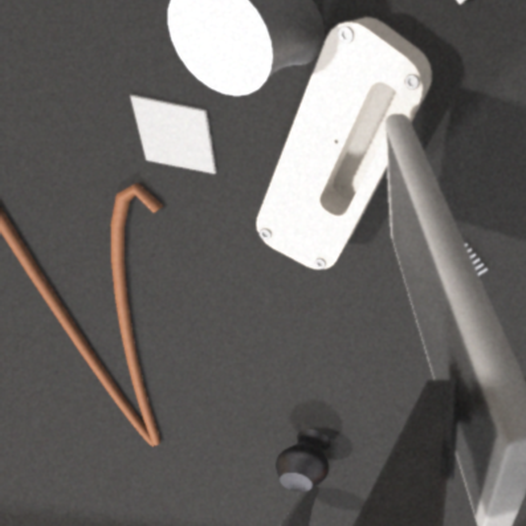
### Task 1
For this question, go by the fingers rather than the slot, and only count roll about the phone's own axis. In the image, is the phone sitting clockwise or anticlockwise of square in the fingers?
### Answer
clockwise
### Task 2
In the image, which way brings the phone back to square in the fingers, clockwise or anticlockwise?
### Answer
anticlockwise
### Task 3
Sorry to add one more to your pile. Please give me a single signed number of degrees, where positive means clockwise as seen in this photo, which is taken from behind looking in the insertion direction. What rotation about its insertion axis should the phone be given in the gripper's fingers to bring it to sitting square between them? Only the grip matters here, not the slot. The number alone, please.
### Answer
-7
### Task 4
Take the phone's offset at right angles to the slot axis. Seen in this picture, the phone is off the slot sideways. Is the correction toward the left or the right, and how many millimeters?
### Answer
Toward the left, 17.5 mm
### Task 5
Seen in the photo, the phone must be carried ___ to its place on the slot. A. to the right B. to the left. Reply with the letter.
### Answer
B
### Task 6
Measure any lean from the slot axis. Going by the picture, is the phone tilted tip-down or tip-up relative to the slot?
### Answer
tip-up
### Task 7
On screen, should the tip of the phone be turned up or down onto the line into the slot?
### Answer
down
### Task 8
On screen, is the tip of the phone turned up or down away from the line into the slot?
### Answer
up
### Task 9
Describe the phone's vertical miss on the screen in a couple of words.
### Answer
Too far down
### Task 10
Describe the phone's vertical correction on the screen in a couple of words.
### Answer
Move it up
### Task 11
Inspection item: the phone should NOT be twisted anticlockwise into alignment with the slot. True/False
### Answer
True
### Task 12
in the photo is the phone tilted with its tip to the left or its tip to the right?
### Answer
left
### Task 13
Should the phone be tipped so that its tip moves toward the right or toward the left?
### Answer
Its tip should move toward the right.
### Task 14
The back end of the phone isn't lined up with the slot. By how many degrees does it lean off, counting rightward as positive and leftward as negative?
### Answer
+20°
